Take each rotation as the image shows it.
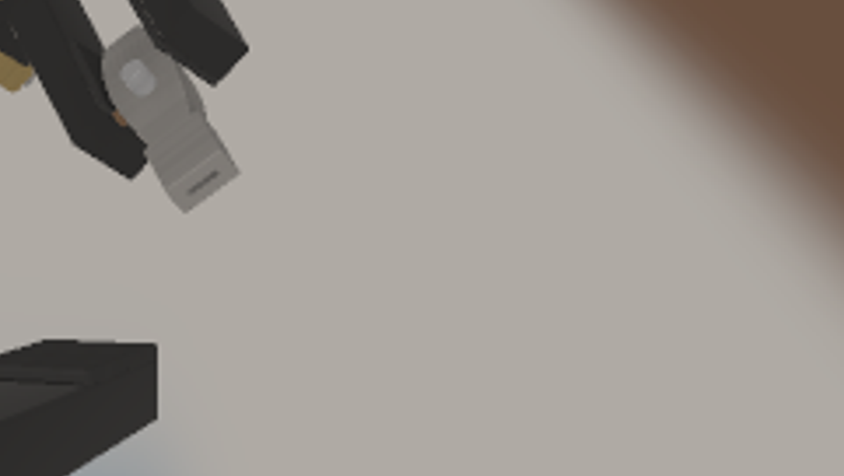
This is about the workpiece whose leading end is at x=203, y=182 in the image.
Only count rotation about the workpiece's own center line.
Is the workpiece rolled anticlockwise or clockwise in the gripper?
Clockwise

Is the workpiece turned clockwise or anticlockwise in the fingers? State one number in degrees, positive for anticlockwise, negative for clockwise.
-13.7
